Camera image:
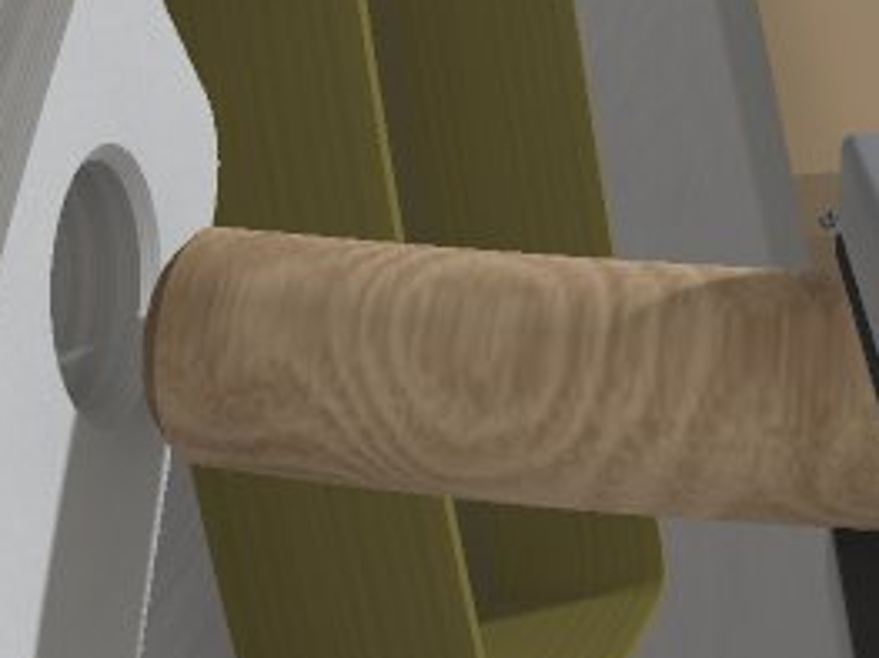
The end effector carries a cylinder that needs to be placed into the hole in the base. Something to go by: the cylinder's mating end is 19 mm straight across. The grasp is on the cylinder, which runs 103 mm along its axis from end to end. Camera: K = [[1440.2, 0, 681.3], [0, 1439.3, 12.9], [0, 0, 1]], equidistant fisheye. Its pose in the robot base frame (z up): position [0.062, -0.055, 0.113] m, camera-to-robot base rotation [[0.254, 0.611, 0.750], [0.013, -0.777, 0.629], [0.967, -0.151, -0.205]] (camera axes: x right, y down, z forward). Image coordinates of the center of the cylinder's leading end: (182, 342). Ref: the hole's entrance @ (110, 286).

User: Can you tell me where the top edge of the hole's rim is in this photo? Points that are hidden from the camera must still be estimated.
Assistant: (116, 161)
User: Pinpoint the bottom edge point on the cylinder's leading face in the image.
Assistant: (175, 435)
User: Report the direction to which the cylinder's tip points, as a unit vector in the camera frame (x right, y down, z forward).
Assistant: [-1.00, -0.05, 0.09]
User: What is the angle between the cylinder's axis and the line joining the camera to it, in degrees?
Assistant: 66.3
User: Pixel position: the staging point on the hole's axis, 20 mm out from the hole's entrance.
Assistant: (362, 297)
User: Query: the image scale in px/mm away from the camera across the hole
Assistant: 5.0
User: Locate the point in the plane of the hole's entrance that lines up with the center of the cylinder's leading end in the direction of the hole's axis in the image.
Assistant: (140, 339)
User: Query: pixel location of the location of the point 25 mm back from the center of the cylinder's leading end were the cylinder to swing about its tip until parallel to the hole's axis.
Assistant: (491, 354)
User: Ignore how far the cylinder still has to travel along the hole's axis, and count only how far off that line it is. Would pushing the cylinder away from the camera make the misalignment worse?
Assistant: Yes
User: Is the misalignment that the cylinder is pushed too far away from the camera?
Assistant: Yes
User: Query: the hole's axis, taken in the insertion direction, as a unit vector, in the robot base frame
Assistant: [-0.25, -0.01, -0.97]
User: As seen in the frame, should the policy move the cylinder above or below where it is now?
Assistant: Above
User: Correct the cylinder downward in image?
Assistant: No
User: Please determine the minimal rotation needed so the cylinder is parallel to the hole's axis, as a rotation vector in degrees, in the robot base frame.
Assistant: [-5, 2, 1]
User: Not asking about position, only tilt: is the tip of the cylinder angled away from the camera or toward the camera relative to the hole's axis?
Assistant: away
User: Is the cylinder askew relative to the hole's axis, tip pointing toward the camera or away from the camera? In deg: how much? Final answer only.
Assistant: 3.7° away
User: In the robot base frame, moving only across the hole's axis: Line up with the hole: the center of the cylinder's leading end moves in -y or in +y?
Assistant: +y
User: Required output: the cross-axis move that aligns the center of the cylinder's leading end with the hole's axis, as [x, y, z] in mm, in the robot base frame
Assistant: [-7.4, 0.7, 1.9]
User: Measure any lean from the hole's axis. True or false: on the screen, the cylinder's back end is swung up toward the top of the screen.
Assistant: False
